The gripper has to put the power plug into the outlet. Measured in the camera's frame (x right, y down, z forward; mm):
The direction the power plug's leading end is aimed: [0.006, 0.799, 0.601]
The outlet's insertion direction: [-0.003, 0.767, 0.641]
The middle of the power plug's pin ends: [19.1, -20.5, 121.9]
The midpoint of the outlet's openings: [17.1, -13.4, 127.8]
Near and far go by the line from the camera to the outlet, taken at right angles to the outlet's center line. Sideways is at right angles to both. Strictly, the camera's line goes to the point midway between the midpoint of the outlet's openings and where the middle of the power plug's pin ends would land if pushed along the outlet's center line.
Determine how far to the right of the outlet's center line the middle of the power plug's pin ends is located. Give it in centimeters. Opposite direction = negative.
+0.20
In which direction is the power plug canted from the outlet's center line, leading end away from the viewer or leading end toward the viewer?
toward
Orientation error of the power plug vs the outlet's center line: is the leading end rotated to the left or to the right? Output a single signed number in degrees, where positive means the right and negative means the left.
+1
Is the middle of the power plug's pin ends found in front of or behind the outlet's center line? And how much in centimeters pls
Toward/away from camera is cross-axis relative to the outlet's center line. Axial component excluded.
0.04 cm behind
